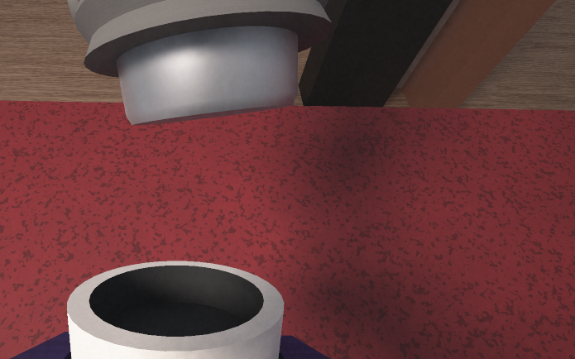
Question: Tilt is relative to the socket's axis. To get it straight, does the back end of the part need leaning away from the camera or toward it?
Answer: Away from the camera

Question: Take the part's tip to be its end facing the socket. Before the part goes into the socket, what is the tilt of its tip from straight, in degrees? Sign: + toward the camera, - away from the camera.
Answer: -6.7°

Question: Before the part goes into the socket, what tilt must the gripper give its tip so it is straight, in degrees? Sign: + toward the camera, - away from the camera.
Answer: +6.7°

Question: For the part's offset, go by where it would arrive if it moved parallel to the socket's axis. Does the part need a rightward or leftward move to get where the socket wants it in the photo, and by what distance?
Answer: Leftward, 5 mm

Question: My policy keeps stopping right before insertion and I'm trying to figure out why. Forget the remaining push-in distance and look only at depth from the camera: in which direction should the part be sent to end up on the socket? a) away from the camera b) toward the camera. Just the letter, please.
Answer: b

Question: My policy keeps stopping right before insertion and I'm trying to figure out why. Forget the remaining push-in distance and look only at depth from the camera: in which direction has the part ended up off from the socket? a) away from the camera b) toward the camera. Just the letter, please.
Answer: a

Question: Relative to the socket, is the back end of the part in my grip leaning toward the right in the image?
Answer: No

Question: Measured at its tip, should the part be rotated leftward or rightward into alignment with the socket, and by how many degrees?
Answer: Leftward, 8.2°

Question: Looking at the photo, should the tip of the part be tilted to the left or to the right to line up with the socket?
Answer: To the left.
